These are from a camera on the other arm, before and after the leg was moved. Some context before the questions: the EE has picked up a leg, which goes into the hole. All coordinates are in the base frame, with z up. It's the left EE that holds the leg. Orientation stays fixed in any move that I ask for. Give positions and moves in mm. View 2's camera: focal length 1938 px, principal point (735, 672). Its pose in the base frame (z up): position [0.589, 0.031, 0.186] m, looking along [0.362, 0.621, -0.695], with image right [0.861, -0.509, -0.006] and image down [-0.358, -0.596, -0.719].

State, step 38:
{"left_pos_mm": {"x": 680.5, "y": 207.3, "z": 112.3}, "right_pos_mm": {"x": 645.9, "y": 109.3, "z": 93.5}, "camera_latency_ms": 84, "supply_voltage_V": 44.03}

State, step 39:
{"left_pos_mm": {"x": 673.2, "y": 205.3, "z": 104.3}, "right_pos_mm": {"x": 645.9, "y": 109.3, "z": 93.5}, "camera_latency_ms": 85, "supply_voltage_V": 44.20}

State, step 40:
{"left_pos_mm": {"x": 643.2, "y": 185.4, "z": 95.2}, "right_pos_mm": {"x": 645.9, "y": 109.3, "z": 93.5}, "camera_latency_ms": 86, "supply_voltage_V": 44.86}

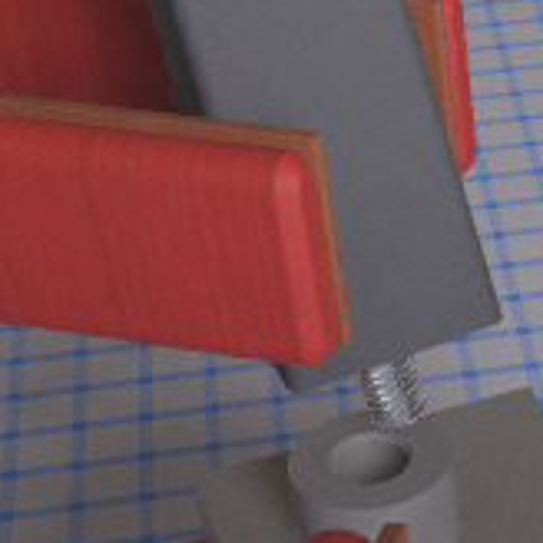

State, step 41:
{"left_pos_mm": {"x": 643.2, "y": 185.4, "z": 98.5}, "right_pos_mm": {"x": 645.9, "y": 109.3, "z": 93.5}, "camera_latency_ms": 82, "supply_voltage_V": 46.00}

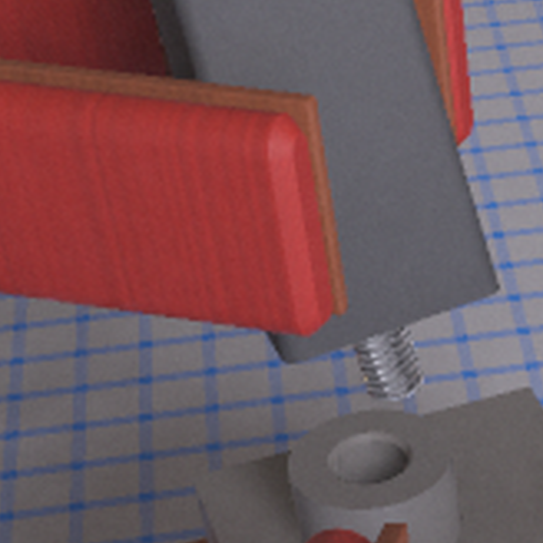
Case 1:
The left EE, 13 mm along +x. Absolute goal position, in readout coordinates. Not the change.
{"x": 656.2, "y": 185.4, "z": 98.5}

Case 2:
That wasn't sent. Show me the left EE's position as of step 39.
{"x": 673.2, "y": 205.3, "z": 104.3}
